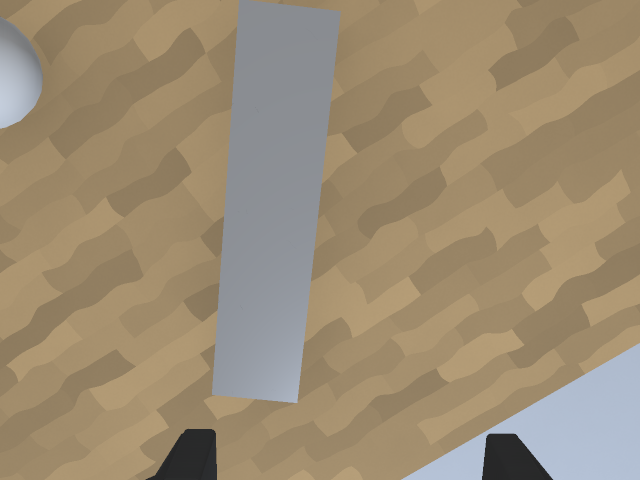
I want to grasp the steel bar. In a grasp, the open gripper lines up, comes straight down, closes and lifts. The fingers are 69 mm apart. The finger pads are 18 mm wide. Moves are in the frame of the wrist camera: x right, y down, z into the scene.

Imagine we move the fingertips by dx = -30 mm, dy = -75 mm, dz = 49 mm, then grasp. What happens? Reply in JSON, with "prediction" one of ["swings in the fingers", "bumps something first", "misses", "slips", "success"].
{"prediction": "success"}
